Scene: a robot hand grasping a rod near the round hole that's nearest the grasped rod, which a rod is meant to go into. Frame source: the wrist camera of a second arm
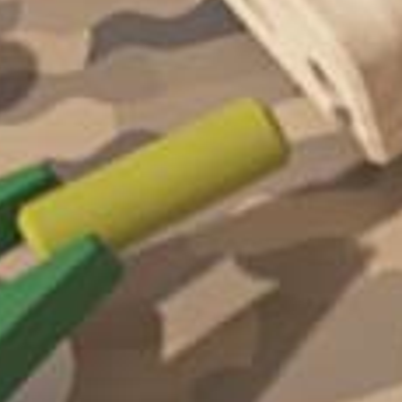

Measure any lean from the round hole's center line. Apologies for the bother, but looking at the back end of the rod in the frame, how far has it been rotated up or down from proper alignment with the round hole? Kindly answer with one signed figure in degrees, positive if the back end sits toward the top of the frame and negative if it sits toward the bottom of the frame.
+6°

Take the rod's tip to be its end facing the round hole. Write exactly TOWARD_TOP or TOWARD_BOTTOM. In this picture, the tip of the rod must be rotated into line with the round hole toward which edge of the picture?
TOWARD_TOP

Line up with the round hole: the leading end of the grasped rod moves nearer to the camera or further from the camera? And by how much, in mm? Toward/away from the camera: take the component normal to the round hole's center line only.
Can't tell exactly from this view: probably between 10 mm nearer and 7 mm further. A closer look or another angle would help.

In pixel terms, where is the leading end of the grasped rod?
x=276, y=127

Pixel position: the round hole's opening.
x=330, y=92

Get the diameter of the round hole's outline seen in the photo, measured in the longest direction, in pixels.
80 px

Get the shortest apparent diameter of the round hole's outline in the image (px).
14 px

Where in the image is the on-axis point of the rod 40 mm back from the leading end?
x=86, y=223

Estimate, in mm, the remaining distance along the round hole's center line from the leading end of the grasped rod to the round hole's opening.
13 mm
